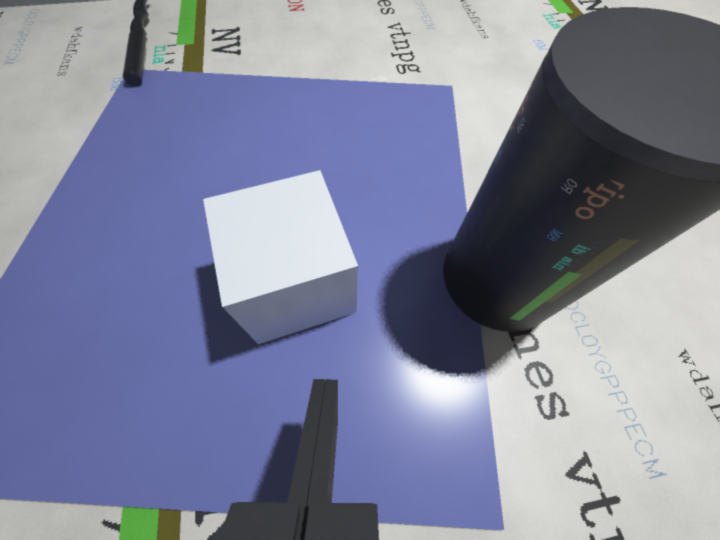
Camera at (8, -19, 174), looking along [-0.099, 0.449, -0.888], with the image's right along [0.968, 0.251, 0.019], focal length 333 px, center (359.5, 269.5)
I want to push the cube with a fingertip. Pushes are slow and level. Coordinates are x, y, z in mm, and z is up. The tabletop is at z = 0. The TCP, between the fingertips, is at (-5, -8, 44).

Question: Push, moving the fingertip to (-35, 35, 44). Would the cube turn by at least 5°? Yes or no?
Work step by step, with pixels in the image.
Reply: The push goes from (326, 399) to (289, 278).
In the image, it goes mostly up.
The center of mass is at (287, 261). Projected to the push's height, it's at (281, 243).
The push's line passes through the center of mass.
Pushing up, through the center of mass, slides it with almost no turn.
Answer: No

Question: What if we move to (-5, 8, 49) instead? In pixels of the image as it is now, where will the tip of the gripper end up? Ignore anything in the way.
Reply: (337, 354)
